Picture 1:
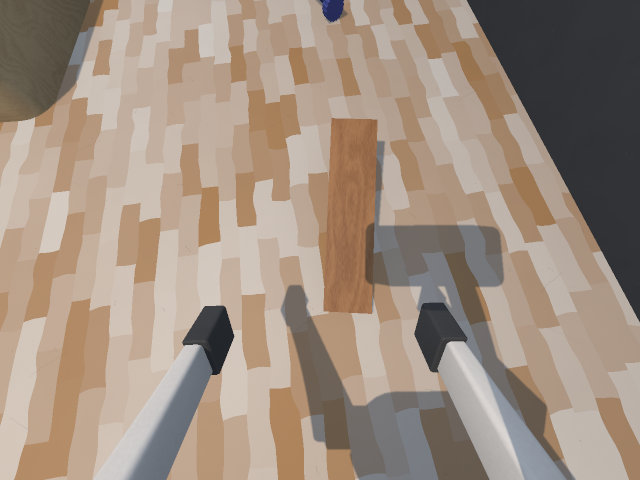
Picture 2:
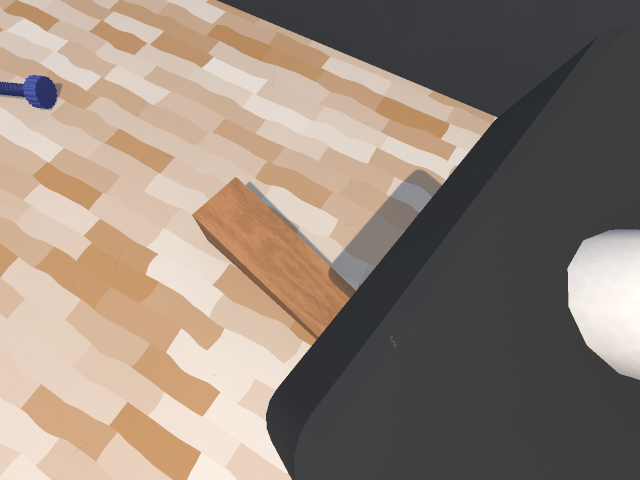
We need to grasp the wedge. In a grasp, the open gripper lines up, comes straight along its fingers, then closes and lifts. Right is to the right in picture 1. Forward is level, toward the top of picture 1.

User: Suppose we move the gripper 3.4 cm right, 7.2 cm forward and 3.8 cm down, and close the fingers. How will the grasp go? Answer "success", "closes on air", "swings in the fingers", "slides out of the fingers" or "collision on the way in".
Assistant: success

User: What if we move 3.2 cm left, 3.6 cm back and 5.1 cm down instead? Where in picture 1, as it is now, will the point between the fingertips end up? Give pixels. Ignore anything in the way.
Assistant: [265, 383]

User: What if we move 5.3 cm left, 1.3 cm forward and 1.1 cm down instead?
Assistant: [205, 287]

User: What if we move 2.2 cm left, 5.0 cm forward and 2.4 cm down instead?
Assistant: [283, 221]

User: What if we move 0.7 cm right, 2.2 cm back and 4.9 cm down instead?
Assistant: [335, 357]

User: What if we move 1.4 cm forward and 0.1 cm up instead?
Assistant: [323, 282]
